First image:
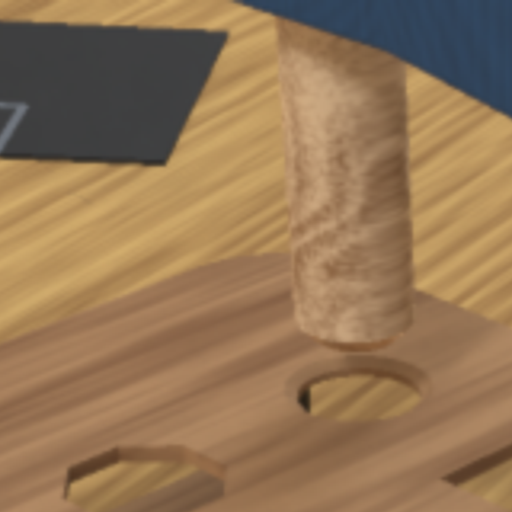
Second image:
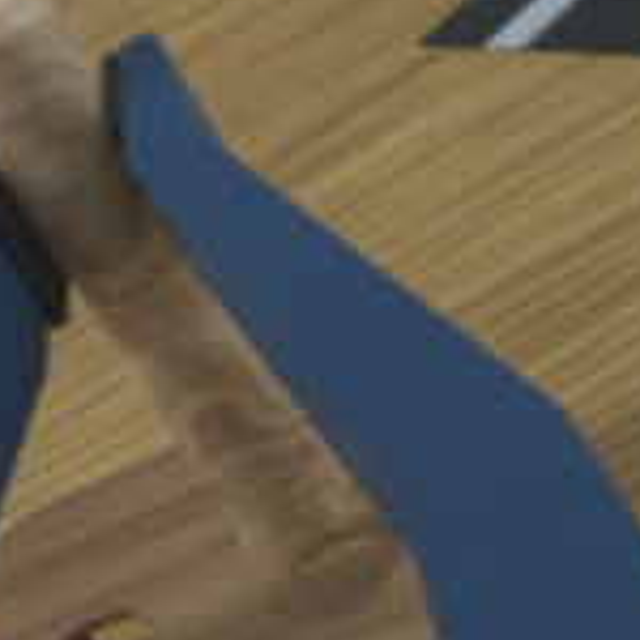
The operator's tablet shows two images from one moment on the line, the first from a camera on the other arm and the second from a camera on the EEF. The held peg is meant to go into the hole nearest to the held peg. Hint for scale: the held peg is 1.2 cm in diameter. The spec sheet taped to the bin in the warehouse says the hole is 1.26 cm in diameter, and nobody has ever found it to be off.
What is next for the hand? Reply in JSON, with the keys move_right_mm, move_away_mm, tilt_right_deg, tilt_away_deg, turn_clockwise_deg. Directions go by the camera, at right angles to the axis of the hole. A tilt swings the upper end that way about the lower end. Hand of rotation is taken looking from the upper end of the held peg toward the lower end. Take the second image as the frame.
{"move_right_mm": 0.3, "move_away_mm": 0.1, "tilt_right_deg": 0, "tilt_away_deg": 0, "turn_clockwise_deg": 0}
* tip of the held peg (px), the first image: (356, 335)
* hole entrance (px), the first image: (358, 387)
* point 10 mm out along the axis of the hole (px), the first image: (354, 295)
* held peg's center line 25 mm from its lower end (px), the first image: (343, 91)
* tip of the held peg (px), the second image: (305, 527)
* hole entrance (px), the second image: (334, 567)
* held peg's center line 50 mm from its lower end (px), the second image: (49, 128)
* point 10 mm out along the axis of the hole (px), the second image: (287, 494)
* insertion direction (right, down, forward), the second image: [0.50, 0.81, 0.31]
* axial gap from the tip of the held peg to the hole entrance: 5.8 mm
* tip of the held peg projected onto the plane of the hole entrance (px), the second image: (332, 569)
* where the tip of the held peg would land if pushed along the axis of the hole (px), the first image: (358, 388)
